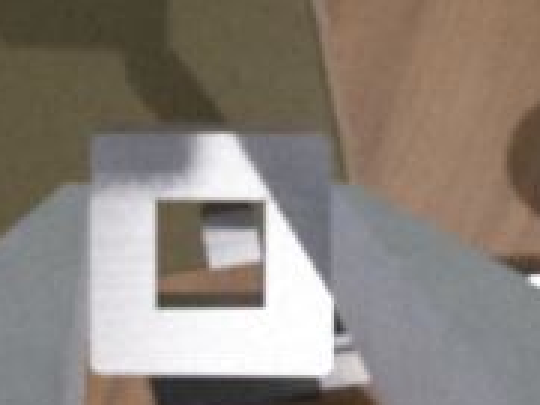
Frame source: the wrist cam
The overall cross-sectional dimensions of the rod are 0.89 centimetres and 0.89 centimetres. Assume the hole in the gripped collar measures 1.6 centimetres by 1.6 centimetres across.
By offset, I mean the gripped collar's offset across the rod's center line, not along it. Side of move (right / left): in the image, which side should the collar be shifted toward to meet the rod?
Right

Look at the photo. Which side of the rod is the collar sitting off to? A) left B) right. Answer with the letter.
A

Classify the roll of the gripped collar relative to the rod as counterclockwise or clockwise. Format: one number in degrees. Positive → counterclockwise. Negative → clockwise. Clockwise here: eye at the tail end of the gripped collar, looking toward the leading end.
-11

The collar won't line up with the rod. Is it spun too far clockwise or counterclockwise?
It's spun 11° too far clockwise.

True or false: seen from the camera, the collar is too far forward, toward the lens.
True

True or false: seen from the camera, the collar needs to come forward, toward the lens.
False

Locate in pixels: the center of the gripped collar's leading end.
(207, 238)

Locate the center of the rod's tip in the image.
(231, 239)

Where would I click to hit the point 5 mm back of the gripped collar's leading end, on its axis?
(209, 248)

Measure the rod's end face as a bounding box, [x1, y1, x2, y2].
[200, 209, 261, 269]

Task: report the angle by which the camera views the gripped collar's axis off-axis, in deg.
17°

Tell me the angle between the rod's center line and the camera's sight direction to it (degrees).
17°

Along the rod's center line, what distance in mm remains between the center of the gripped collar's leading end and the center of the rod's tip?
26 mm

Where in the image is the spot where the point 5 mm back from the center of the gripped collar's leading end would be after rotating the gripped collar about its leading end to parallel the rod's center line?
(207, 248)

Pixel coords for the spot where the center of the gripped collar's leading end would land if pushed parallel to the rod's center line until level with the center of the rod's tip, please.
(206, 191)
